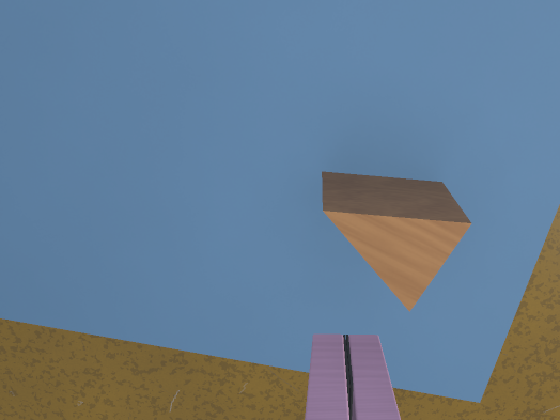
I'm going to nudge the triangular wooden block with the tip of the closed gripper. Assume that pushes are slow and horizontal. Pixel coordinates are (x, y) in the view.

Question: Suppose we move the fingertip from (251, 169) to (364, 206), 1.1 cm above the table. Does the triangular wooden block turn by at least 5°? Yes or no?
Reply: Yes
